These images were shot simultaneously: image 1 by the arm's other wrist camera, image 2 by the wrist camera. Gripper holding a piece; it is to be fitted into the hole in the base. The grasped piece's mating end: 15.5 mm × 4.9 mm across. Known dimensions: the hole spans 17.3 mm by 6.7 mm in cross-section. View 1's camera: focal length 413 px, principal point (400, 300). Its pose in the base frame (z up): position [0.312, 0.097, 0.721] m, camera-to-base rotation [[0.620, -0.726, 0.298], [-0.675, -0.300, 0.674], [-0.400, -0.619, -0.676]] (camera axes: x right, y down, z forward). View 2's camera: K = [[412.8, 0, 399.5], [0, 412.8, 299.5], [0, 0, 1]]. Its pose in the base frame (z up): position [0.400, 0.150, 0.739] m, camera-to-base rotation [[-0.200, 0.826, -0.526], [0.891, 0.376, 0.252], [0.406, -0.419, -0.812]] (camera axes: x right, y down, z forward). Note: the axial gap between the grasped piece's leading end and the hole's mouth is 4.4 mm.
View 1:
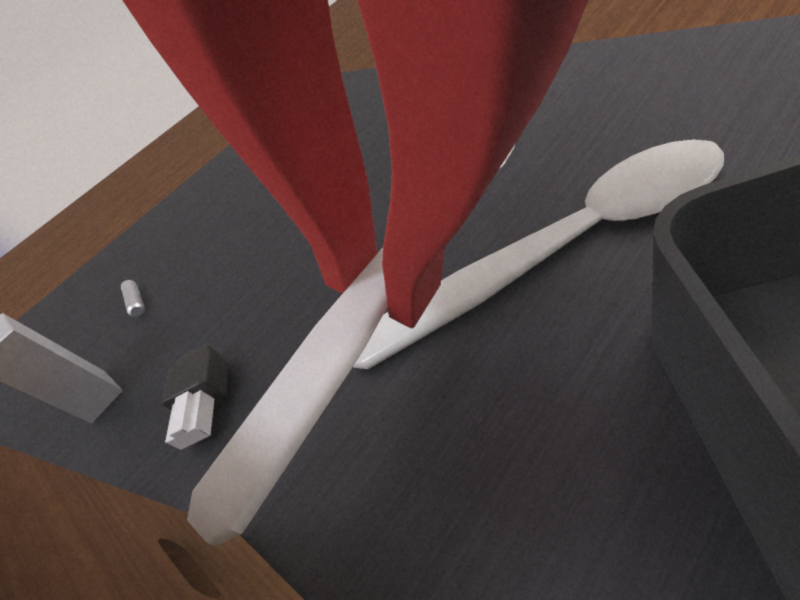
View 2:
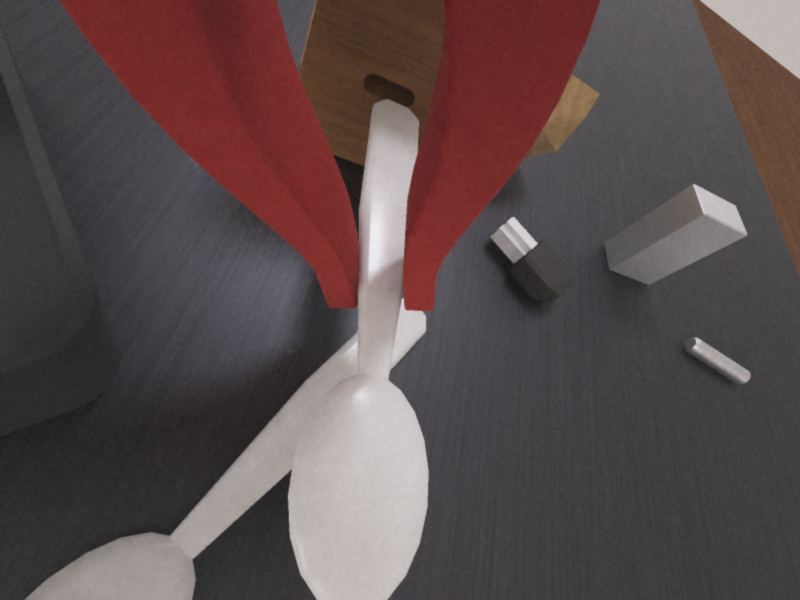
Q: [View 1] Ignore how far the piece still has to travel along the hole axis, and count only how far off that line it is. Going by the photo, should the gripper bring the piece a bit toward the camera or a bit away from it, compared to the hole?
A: A bit toward the camera, 3 mm.
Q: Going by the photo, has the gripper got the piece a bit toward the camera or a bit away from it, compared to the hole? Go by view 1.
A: A bit away from the camera, 3 mm.
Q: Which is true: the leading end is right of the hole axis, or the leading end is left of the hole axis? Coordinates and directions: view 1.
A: Left
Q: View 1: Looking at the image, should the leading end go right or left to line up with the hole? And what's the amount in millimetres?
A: Right, 1 mm
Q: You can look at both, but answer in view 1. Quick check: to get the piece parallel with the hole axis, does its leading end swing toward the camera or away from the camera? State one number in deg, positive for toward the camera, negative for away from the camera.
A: 0
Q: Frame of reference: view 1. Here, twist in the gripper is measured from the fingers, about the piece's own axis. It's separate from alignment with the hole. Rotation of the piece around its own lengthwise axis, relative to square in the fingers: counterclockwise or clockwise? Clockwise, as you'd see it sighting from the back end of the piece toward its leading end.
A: Clockwise
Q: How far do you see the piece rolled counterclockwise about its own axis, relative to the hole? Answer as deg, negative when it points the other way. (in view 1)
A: -1
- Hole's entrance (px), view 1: (188, 566)
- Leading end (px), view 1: (201, 532)
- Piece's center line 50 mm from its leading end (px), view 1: (352, 318)
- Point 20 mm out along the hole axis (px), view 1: (262, 458)
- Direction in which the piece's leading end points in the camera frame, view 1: [-0.50, 0.76, -0.40]
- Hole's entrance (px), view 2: (389, 91)
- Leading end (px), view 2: (396, 107)
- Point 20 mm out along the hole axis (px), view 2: (384, 134)
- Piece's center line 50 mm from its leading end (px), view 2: (385, 233)
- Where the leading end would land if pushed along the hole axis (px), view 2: (397, 98)
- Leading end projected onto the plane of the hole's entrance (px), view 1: (184, 556)
